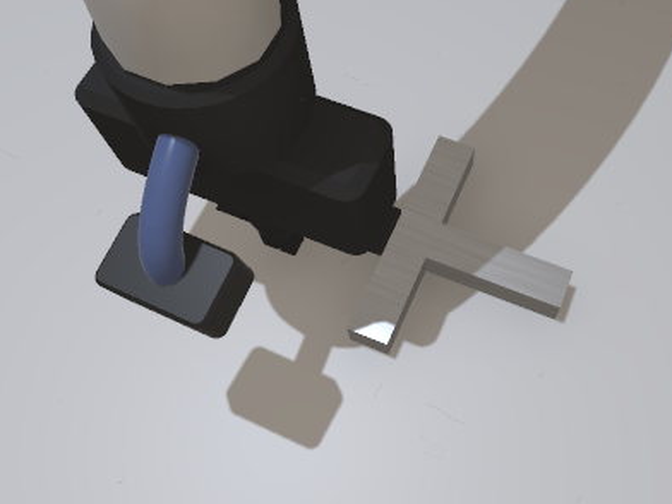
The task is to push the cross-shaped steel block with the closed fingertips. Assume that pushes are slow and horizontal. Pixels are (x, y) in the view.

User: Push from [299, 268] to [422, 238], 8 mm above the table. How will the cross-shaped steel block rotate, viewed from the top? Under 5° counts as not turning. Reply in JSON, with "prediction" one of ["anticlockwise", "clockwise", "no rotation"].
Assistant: {"prediction": "no rotation"}
